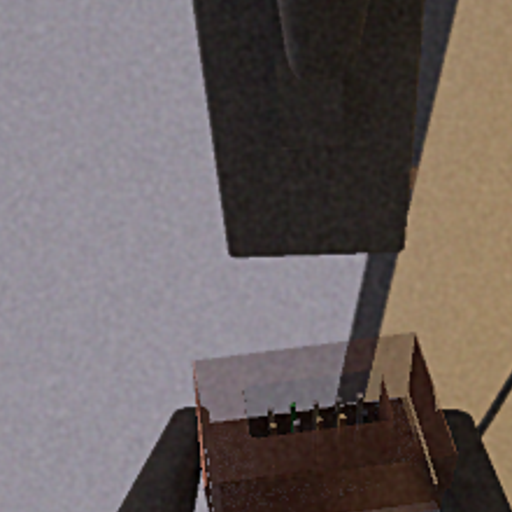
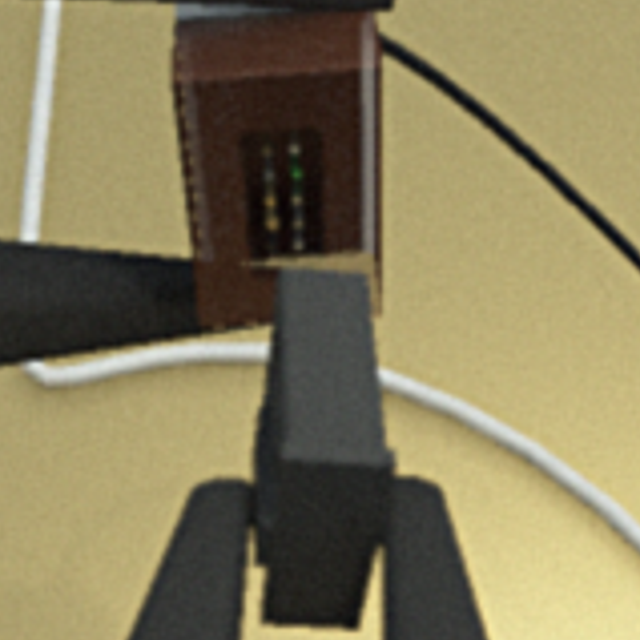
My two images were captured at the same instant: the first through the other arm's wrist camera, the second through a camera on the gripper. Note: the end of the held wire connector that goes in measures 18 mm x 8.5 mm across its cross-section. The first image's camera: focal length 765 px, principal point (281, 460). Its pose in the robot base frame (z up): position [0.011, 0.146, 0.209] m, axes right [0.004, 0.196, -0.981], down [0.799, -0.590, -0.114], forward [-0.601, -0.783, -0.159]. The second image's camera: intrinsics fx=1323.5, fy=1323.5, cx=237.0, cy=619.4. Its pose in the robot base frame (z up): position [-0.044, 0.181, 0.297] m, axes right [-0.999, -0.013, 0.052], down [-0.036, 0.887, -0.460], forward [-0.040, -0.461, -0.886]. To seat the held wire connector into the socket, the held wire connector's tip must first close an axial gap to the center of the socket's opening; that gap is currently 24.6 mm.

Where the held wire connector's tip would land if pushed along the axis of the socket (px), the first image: (317, 390)
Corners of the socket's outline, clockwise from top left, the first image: (242, 386), (380, 368), (395, 419), (250, 439)
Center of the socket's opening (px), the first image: (317, 402)
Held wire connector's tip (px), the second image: (311, 347)
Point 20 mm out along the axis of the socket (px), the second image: (288, 317)
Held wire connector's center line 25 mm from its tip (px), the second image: (322, 525)
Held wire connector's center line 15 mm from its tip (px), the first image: (311, 89)
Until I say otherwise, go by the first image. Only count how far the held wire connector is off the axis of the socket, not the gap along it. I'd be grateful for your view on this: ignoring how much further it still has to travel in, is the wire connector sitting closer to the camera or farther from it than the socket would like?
farther
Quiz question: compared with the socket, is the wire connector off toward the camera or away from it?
Away from it
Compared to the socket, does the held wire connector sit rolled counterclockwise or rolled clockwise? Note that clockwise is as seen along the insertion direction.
Clockwise
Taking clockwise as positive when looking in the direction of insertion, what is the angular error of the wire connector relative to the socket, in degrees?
9.3°
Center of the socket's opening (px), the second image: (284, 208)
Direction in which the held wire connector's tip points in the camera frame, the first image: [0.06, 0.60, 0.80]
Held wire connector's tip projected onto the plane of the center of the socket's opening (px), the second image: (303, 209)
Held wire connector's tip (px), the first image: (315, 231)
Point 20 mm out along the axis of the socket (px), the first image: (315, 279)
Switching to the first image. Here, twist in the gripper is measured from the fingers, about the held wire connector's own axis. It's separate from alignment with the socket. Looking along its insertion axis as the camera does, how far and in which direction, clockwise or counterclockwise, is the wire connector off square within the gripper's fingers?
It's 9.2° clockwise off square in the fingers.
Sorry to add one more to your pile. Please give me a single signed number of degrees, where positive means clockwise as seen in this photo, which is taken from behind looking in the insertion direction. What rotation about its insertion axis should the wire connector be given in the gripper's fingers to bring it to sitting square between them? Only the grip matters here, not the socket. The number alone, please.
-9.2
